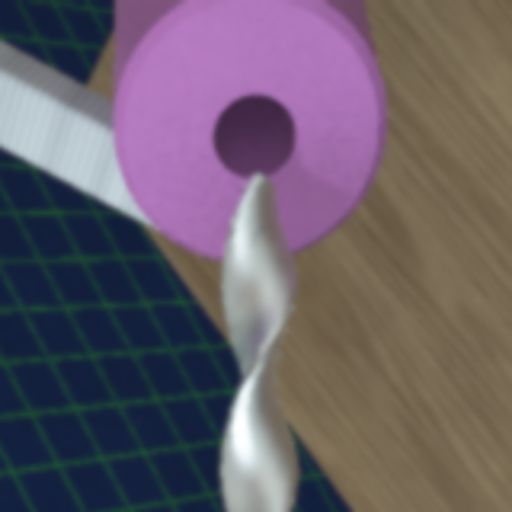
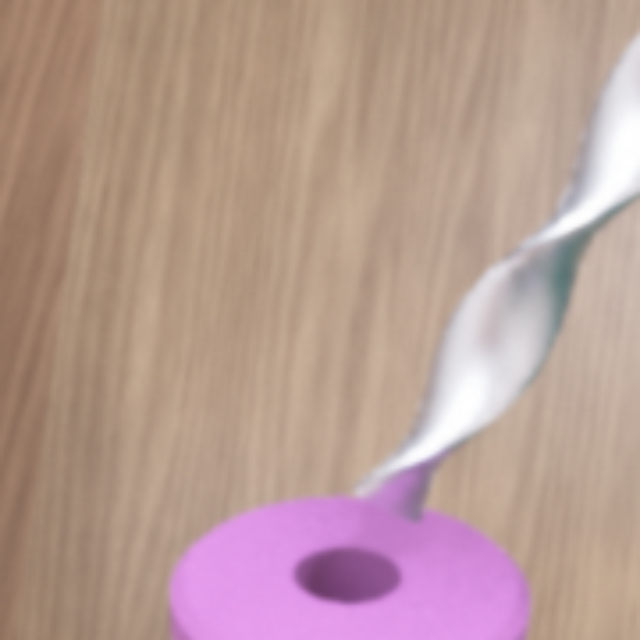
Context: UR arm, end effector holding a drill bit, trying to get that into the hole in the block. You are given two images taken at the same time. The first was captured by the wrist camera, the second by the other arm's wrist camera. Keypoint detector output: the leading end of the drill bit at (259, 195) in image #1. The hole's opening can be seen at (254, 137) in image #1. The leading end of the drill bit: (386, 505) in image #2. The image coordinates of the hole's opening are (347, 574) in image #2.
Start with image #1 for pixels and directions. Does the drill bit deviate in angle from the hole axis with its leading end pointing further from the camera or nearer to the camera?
nearer
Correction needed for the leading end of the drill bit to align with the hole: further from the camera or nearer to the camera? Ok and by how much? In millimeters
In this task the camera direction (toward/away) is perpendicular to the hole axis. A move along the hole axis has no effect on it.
nearer, 3.1 mm
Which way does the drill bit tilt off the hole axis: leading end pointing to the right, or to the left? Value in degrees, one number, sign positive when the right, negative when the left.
6
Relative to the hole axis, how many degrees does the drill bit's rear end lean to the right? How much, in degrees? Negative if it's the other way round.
-6
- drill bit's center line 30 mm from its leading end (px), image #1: (260, 496)
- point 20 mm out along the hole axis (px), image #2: (358, 320)
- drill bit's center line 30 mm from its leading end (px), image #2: (634, 136)
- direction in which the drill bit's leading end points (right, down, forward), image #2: [-0.52, 0.78, 0.35]
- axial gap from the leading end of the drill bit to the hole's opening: 5.1 mm
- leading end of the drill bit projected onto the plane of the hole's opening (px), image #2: (383, 564)
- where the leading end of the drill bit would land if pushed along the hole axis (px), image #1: (257, 169)
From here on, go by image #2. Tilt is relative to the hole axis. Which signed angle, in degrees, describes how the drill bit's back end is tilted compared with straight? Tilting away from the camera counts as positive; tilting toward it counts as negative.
+15°
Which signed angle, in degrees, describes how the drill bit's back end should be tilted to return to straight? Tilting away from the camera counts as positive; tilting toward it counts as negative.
-15°
